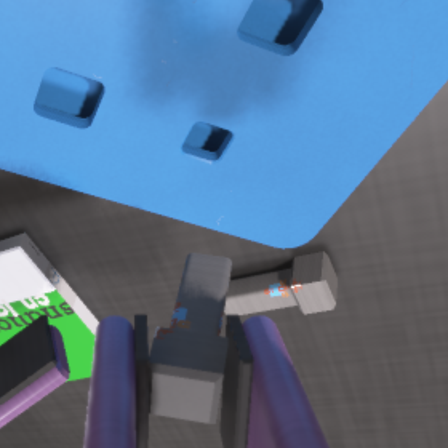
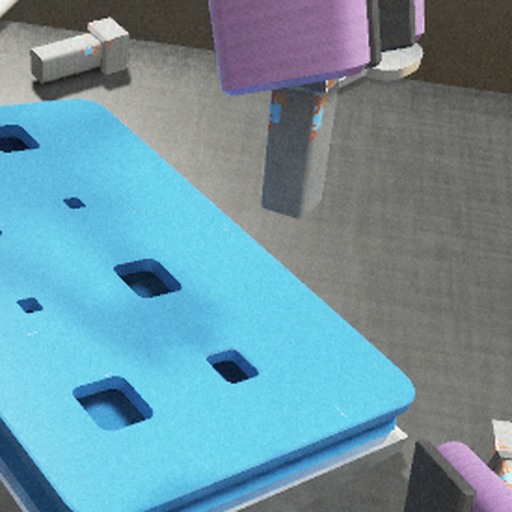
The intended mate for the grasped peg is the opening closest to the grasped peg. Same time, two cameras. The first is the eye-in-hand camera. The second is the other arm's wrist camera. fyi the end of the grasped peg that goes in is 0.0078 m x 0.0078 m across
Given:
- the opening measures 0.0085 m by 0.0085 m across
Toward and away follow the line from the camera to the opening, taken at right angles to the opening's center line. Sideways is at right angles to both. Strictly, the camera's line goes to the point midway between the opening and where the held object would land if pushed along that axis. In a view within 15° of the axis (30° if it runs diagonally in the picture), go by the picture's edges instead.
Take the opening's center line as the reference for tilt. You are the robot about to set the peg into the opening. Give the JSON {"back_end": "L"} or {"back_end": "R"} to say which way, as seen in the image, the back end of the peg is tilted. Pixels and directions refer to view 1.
{"back_end": "L"}
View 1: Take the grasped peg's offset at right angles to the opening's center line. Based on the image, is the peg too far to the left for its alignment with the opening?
Yes
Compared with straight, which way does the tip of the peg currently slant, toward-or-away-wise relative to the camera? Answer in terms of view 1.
Away from the camera
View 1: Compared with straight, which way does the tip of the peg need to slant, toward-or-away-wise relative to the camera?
Toward the camera
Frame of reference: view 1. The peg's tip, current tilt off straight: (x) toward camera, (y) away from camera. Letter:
y
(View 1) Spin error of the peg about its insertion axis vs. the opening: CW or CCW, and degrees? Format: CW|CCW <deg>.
CCW 21
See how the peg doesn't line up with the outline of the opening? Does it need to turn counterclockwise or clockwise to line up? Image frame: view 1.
clockwise
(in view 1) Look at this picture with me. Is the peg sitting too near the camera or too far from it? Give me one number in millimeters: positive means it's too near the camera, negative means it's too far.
+2 mm
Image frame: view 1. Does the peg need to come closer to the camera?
No.
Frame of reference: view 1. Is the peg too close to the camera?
Yes.
